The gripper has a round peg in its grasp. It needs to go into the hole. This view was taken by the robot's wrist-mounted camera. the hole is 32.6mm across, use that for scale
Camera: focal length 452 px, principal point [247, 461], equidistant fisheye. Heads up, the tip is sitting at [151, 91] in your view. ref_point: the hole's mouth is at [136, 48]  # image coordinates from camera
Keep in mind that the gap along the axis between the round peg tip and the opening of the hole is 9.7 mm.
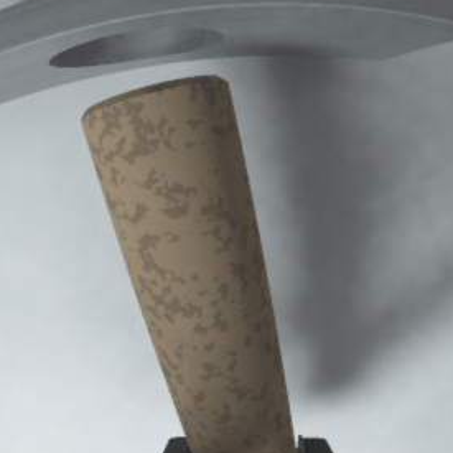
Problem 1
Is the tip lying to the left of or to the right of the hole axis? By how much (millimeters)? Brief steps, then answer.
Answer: Tip at [151, 91], hole at [136, 48]
Gap along the axis ≈ 9.7 mm
Pushed straight in, it lands at [146, 46]
Its miss has a component of 10.5 px right
Scale that way ≈ 5.46 px/mm
Offset = 10.5 / 5.46 = 1.9 mm
Answer: 1.9 mm right

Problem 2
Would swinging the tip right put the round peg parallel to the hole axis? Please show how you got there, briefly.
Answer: Tip at [151, 91]
50 mm back along its center line: [209, 312]
If it were straight, that would be at [181, 317]
The difference has a component of 27.9 px right
At about 4.47 px/mm, that's 27.9 / 4.47 = 6.2 mm
Its tail end leans asin(6.2 / 50) = 7° that way, so its tip points left
Answer: Yes

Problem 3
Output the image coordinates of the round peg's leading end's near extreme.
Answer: [151, 84]

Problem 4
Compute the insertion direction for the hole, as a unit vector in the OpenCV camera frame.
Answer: [-0.06, -0.73, -0.68]

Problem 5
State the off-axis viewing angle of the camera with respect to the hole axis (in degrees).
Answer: 79

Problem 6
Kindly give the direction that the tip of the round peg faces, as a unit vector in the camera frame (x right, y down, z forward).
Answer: [-0.18, -0.71, -0.68]

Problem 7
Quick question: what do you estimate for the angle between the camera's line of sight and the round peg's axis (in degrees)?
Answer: 84
